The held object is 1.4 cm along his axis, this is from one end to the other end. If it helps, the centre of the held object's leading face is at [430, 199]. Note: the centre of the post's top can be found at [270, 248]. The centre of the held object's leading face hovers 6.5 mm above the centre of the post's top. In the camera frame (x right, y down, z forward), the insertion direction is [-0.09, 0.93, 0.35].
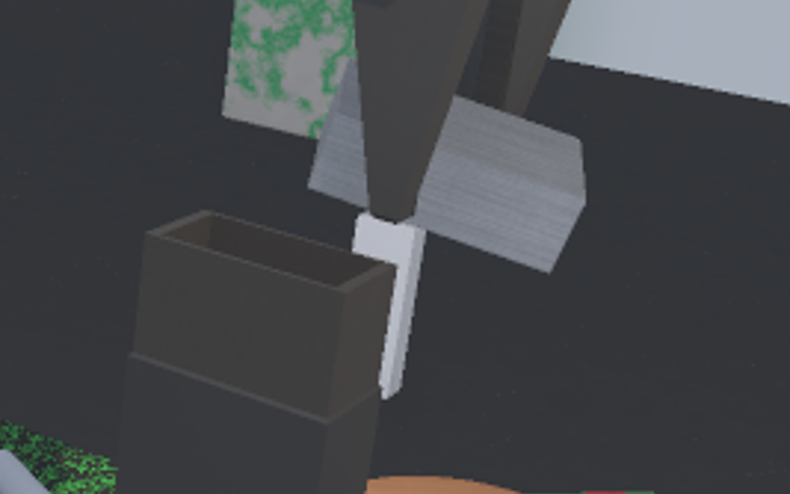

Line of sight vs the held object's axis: 65°
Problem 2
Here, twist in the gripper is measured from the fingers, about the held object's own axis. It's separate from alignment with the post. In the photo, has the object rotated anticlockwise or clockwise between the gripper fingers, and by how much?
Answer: It has rotated 25° anticlockwise between the fingers.
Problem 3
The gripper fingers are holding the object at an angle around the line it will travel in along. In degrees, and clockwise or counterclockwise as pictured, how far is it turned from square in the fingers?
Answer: 25 degrees, counterclockwise
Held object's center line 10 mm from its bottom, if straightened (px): [440, 140]
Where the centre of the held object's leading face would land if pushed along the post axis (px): [424, 236]
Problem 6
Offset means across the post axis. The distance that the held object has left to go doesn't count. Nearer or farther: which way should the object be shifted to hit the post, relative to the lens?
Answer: Nearer
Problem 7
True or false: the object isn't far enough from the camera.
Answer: False
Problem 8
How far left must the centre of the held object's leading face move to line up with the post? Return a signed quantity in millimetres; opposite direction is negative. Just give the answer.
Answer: +24.0
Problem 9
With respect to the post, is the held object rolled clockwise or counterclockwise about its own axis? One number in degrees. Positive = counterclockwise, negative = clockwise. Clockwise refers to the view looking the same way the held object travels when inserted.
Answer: +24
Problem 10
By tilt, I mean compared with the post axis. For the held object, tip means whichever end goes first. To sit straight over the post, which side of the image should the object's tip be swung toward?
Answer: Right
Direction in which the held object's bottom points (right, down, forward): [-0.27, 0.80, 0.53]
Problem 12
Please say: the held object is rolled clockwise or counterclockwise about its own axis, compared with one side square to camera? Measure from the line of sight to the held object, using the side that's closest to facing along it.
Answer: Counterclockwise
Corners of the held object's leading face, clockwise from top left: [321, 129], [545, 209], [548, 274], [307, 188]
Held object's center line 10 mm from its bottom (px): [453, 147]
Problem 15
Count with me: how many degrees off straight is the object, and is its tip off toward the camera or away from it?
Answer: 11 degrees, away from the camera.
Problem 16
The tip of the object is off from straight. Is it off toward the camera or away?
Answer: away
